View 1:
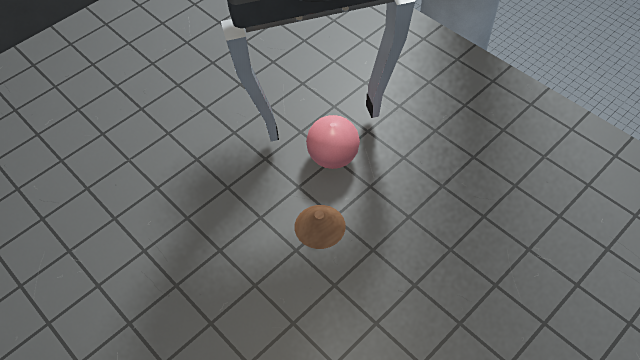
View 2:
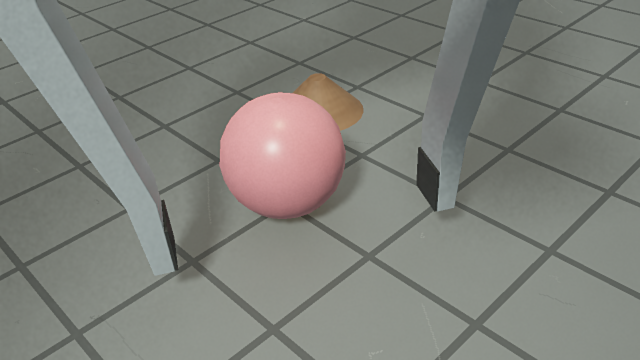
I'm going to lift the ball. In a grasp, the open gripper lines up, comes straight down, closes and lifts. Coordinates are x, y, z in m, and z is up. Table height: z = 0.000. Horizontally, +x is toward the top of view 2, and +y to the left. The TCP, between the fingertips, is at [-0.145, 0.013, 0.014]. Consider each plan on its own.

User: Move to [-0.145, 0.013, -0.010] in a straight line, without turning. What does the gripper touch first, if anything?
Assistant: The table

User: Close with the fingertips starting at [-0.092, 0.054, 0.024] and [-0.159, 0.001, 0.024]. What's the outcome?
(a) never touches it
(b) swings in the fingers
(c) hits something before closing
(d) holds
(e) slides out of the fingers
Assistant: d

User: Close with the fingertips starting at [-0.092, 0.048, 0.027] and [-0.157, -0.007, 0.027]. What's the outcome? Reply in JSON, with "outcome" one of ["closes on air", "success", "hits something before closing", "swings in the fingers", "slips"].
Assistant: {"outcome": "success"}

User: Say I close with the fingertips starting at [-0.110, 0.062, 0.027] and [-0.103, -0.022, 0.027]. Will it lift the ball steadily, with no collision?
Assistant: Yes

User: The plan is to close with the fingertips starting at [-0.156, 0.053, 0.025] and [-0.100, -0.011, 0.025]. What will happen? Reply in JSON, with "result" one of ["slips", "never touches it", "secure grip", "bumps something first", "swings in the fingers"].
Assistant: {"result": "secure grip"}

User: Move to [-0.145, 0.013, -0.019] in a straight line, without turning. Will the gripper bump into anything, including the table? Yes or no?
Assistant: Yes

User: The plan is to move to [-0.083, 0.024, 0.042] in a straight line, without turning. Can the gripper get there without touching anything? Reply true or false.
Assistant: true
